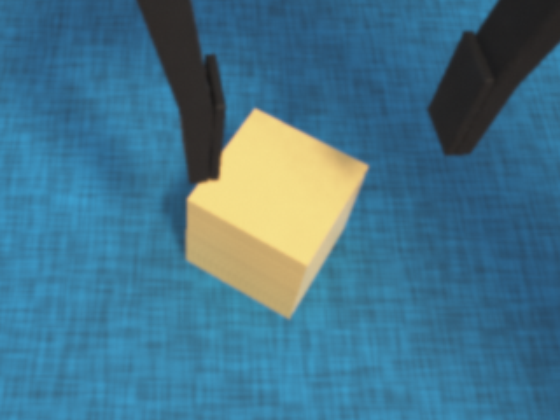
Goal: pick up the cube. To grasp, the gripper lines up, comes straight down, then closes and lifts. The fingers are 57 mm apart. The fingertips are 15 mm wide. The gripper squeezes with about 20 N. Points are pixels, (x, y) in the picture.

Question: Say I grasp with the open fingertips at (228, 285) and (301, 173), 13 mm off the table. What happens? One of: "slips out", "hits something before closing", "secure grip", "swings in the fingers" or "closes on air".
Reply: secure grip
